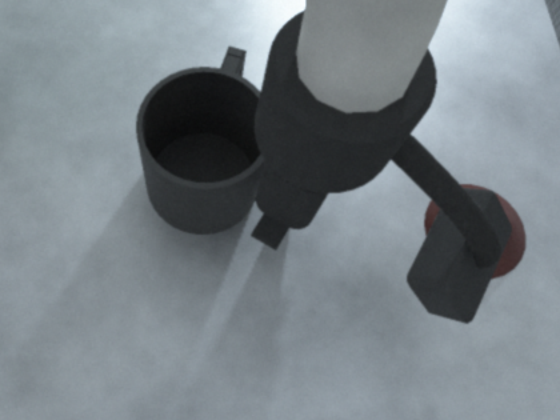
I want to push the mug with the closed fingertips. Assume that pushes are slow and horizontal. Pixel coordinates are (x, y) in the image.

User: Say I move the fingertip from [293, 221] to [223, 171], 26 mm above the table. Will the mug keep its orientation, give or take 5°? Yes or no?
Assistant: Yes
